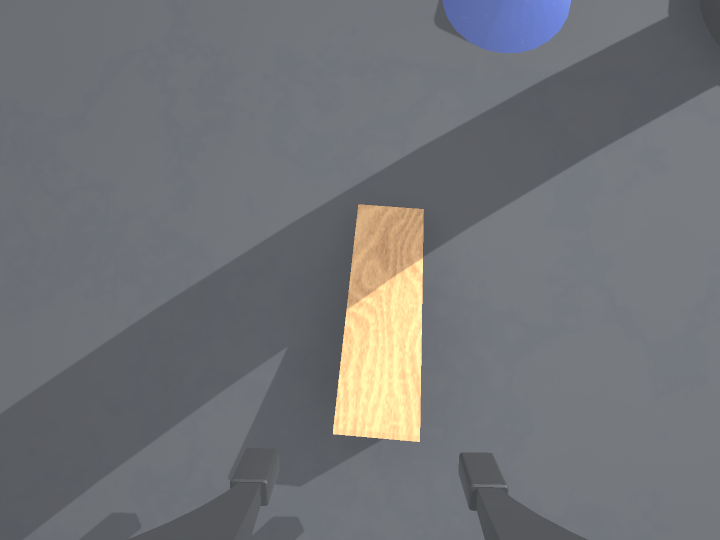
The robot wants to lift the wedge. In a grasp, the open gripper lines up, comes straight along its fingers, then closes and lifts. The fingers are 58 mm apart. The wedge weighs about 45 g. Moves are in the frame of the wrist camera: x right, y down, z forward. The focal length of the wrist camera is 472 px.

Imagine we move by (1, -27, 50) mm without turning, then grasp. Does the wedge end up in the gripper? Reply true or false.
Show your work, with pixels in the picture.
Open fingertips: (302, 350) and (437, 352)
Their height above the table: 17 mm
Way in: clear.
The fingers overlap it by 21 mm from their tips.
Width at the pads: 32 mm
Once gripped, the pads press on it head-on.
Weight: about 45 g
Center of mass: (381, 341)
The pads can hold that.
Answer: true

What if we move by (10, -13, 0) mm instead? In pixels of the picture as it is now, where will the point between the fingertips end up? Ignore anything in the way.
(400, 421)

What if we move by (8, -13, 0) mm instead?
(393, 421)

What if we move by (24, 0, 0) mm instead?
(444, 461)

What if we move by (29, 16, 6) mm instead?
(453, 503)
